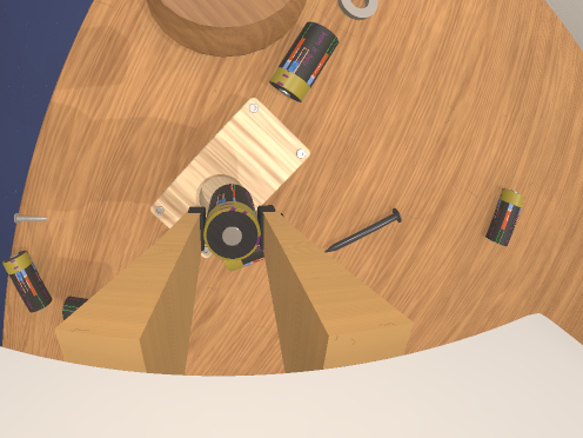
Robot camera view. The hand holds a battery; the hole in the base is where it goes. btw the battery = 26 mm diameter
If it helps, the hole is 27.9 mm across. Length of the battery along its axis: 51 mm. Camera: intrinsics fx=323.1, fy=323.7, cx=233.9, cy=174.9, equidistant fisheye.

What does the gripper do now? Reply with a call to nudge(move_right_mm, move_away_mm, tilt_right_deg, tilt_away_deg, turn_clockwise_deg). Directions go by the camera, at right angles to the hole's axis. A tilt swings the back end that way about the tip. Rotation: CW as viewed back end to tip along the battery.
nudge(-6.7, -0.9, 0, 0, 0)

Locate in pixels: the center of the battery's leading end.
(231, 204)

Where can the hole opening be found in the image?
(220, 199)

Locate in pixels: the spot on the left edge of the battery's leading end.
(209, 203)

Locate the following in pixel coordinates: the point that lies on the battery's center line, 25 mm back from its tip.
(231, 218)

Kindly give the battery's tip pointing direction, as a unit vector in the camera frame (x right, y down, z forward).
[-0.01, -0.19, 0.98]

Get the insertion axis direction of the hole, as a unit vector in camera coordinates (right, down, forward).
[-0.01, -0.19, 0.98]

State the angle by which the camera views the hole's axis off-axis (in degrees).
15

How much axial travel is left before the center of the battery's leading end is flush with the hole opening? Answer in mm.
Can't tell exactly at this size: roughly 0 to 22 mm. A closer look would settle it.

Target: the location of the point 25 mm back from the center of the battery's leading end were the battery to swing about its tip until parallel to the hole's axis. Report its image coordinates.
(231, 218)

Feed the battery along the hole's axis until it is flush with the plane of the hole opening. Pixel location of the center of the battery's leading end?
(231, 201)
